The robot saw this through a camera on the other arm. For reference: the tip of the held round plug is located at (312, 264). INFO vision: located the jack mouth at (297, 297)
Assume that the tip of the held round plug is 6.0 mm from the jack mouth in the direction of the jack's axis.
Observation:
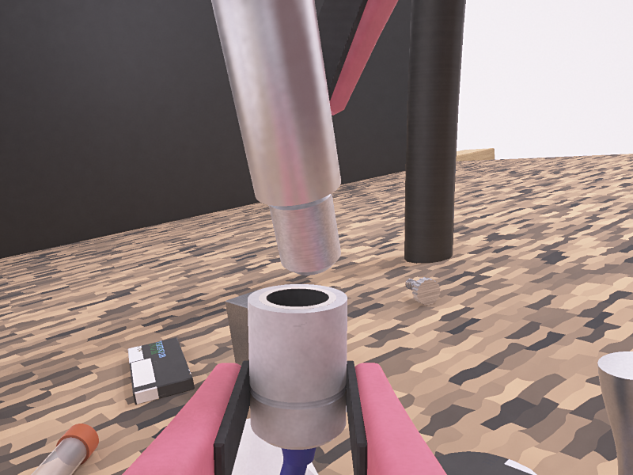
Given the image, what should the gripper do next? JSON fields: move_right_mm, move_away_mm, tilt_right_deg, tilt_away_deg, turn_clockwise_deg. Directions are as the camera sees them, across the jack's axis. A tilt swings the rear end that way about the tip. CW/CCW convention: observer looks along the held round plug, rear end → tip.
{"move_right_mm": -2.5, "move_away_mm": 0.8, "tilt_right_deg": 9, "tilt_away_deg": 17, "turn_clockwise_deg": 0}
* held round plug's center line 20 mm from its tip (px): (291, 150)
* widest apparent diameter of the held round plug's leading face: 42 px
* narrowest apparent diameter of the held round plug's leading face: 21 px
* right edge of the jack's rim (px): (329, 297)
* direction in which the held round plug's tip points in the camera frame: [0.15, 0.88, 0.46]
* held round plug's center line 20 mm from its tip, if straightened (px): (312, 142)
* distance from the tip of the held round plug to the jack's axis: 2.6 mm
